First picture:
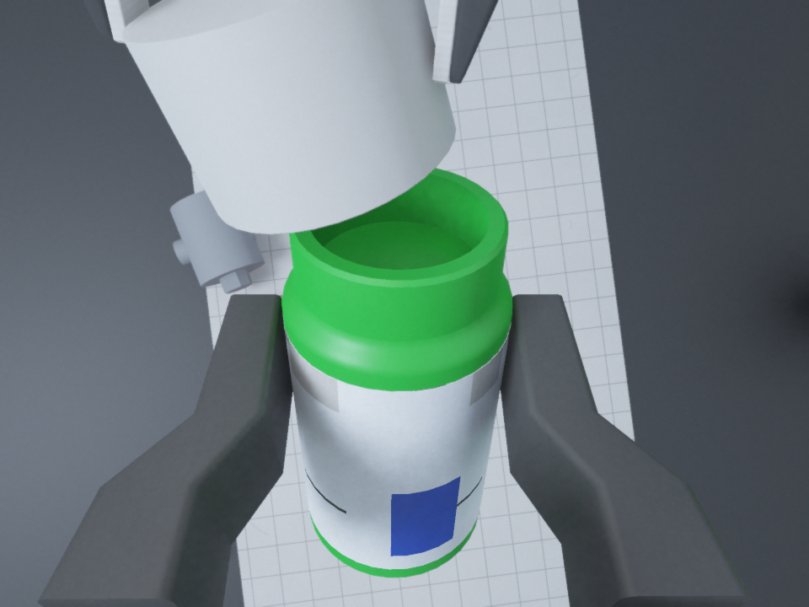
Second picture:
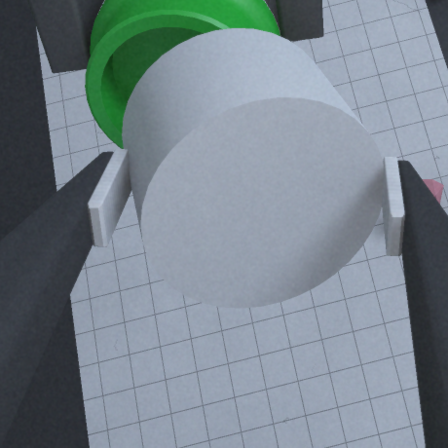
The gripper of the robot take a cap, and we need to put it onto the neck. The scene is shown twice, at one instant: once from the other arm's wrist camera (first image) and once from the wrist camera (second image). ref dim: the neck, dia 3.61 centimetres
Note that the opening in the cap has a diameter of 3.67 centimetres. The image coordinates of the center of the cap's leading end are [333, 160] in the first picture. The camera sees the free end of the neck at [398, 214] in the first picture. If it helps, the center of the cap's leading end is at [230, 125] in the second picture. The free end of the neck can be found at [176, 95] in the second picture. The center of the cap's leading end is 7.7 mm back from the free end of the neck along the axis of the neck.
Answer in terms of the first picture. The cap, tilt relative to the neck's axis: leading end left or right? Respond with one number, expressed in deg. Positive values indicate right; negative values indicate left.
17
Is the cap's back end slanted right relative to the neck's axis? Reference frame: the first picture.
no
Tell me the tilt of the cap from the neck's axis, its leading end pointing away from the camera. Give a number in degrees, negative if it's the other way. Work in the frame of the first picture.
-2
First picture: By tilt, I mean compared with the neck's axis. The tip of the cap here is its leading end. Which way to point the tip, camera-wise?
Away from the camera.
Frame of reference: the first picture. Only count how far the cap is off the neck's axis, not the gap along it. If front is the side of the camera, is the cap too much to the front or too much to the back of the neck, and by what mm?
Too much to the back, 4 mm.
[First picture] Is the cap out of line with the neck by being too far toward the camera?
No
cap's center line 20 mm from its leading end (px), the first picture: [286, 36]
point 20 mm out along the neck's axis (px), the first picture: [400, 96]
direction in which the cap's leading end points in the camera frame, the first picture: [0.27, 0.74, 0.61]
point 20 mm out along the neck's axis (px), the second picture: [161, 151]
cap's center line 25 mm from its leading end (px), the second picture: [264, 200]
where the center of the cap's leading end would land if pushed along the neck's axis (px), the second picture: [232, 105]
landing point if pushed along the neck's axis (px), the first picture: [336, 201]
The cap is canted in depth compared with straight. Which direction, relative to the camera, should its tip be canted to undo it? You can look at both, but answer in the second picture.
Toward the camera
